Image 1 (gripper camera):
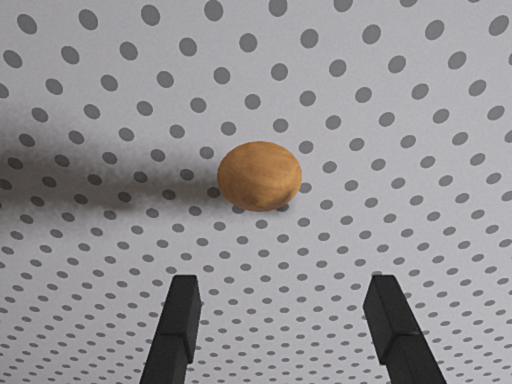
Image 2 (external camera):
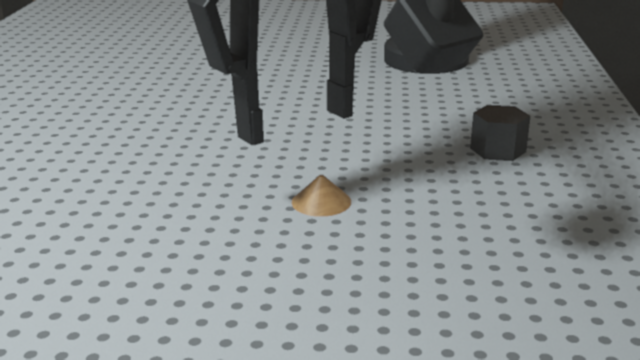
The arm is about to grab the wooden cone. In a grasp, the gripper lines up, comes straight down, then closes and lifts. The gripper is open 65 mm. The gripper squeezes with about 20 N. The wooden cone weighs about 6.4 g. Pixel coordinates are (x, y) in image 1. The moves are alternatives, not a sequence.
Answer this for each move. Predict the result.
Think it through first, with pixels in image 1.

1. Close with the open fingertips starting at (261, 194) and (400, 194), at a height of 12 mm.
Way in: a finger hits the wooden cone at (256, 202).
Answer: A finger hits the wooden cone on the way in.

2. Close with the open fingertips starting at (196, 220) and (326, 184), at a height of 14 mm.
Way in: clear.
The fingers overlap it by 7 mm from their tips.
They meet a corner or a slope.
That's too steep for friction to hold.
Answer: It slips out of the fingers as they lift.
